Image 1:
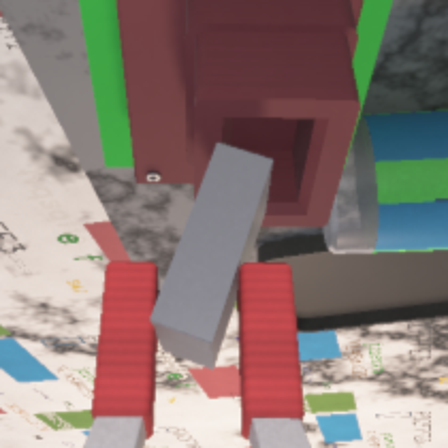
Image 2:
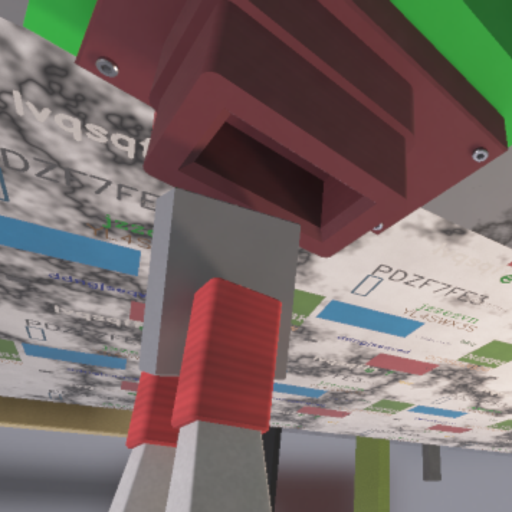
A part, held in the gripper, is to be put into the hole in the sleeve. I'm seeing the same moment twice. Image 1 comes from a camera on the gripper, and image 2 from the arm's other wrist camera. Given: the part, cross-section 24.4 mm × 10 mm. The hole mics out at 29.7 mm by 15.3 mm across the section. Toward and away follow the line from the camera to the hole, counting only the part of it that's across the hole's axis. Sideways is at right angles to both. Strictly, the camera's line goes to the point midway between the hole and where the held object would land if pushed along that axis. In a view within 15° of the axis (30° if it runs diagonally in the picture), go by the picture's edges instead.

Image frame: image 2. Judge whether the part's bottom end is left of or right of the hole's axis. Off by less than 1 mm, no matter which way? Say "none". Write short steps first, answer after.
Leading end at (232, 211), hole at (282, 187)
Gap along the axis ≈ 6.4 mm
Pushed straight in, it lands at (236, 185)
Its miss has a component of 45.3 px left
Scale that way ≈ 5.31 px/mm
Offset = 45.3 / 5.31 = 8.5 mm
Answer: Left
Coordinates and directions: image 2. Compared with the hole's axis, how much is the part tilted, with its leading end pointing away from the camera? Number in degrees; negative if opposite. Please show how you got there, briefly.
If it were straight, the part would be seen about 53° from end-on
It's seen about 76° from end-on
Its back end leans 76 - 53 = 23° farther from the camera, so its leading end points closer to the camera
Answer: -23
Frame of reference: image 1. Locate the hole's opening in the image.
(268, 170)
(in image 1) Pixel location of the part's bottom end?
(243, 178)
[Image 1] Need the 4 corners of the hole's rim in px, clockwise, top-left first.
(233, 124), (316, 125), (298, 210), (227, 209)
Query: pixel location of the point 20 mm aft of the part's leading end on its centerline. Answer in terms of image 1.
(207, 279)
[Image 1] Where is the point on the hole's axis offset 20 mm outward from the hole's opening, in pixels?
(275, 262)
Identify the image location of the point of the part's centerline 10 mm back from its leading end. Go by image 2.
(227, 262)
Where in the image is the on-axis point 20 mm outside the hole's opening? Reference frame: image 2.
(272, 273)
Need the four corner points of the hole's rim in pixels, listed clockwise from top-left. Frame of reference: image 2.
(229, 121), (363, 203), (320, 235), (192, 169)
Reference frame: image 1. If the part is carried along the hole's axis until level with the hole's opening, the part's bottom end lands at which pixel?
(242, 150)
